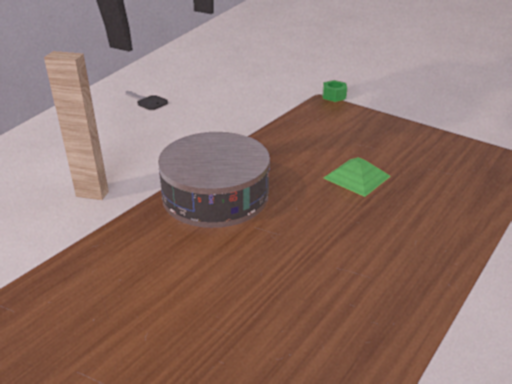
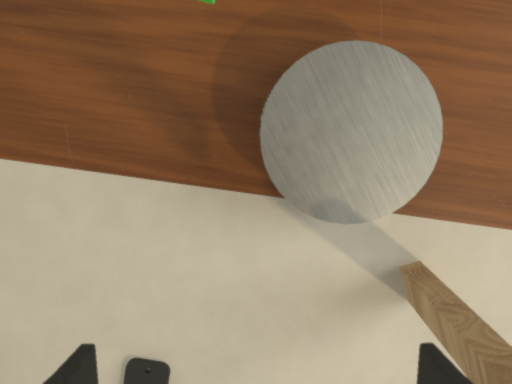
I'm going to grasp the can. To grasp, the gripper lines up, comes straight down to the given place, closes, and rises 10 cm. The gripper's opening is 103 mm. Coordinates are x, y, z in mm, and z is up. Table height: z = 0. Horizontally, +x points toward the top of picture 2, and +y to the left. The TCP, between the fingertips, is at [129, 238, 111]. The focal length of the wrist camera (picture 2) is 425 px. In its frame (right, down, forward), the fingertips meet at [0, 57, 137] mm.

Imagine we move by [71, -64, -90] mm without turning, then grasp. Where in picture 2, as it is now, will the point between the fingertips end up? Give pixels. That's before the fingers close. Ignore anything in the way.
[385, 132]

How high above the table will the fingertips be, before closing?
21 mm

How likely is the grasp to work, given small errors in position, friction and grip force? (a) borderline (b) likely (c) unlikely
c

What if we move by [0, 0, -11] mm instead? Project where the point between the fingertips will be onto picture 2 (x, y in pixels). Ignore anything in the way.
[257, 351]
